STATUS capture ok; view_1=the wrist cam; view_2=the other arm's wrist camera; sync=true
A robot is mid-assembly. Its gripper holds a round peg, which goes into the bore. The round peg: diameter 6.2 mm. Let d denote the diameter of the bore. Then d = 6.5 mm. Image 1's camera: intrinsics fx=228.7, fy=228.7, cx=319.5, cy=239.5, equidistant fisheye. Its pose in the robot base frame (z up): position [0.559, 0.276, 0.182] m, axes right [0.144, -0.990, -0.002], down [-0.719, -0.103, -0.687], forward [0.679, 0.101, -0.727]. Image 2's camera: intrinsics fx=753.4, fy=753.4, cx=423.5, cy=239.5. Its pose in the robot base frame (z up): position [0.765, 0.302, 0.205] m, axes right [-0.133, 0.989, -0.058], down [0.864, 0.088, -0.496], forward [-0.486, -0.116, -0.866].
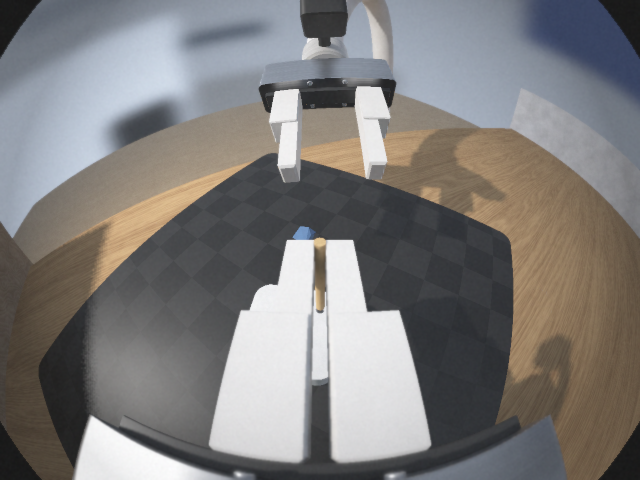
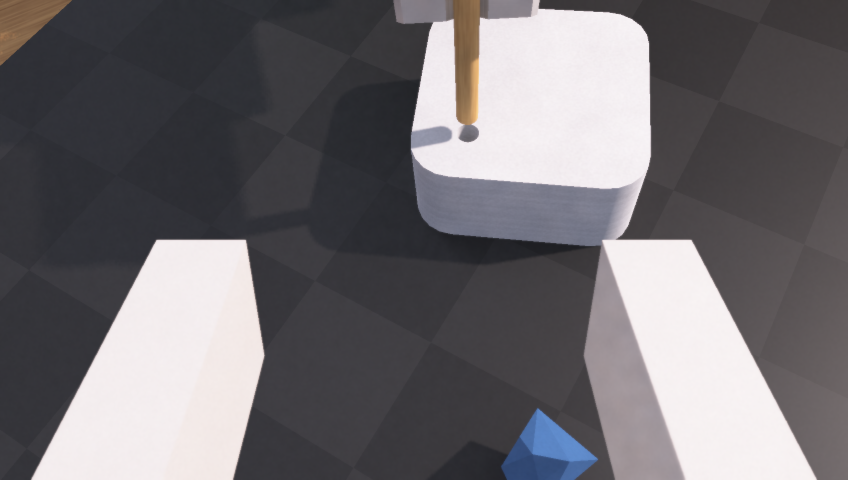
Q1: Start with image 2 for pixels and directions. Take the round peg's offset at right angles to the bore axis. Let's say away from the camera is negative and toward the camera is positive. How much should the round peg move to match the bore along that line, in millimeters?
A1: +0.9 mm
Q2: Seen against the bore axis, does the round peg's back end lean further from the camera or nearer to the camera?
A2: nearer
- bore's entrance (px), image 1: [320, 309]
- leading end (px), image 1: [320, 306]
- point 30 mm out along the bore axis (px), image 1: [320, 288]
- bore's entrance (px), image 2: [467, 133]
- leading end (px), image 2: [467, 115]
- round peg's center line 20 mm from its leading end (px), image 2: [466, 69]
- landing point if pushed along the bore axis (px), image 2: [467, 130]
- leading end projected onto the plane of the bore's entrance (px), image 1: [320, 310]
